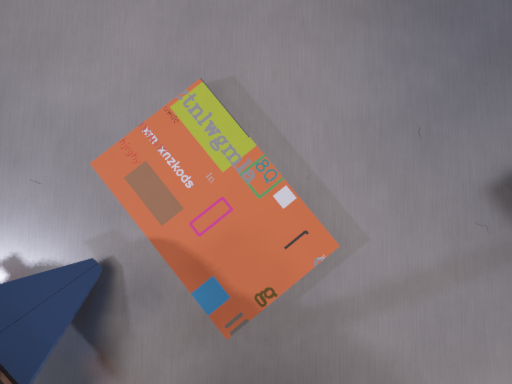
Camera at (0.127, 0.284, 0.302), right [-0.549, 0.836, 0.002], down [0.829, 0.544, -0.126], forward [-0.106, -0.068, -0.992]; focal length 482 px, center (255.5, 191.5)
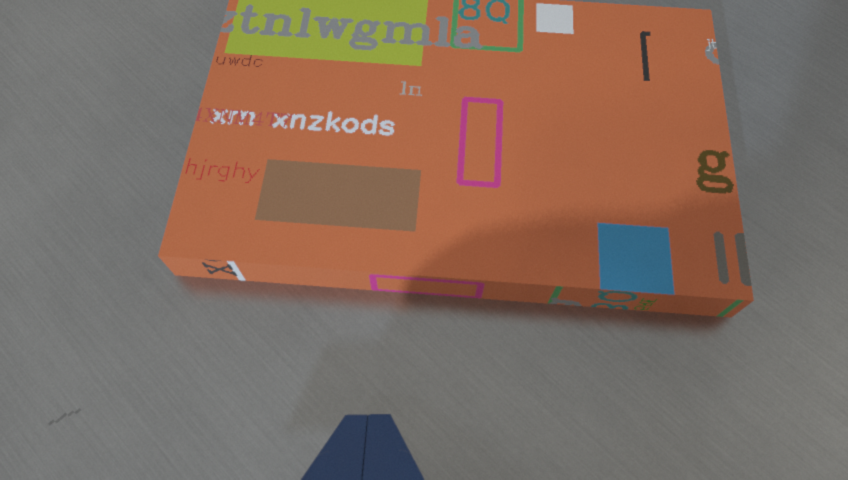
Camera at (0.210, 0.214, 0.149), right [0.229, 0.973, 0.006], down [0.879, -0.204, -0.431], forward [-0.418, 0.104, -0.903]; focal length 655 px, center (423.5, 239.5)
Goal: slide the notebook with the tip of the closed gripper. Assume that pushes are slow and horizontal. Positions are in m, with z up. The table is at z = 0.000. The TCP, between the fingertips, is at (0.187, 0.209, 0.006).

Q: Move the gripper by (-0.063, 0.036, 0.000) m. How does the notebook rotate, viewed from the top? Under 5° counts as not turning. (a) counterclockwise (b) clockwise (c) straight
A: c

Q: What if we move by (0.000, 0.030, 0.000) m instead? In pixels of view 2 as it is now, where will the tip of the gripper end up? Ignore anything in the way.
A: (508, 405)

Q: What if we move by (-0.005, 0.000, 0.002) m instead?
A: (364, 412)

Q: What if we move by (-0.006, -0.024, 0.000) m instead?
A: (254, 438)

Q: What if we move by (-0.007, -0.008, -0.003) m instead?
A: (328, 415)
